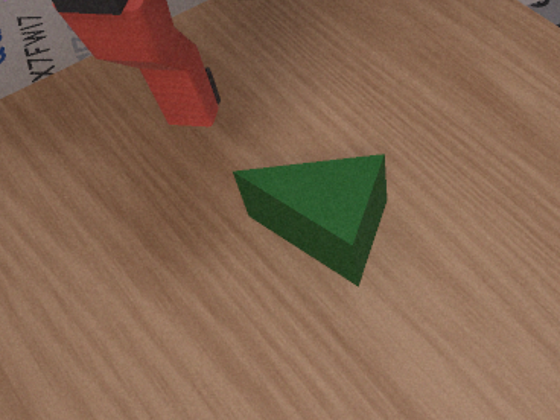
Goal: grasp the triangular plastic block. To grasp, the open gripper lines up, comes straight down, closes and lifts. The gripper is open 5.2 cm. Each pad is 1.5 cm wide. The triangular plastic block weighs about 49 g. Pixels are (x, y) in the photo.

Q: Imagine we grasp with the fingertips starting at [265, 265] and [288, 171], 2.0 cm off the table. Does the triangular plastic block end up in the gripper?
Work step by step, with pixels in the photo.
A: Way in: clear.
The fingers overlap it by 1.4 cm from their tips.
Width at the pads: 2.1 cm
Once gripped, the pads press on it about 20° from head-on.
Weight: about 49 g
Center of mass: [327, 211], 2.1 cm horizontally from the middle of where it's gripped
The pads can hold that.
Answer: Yes
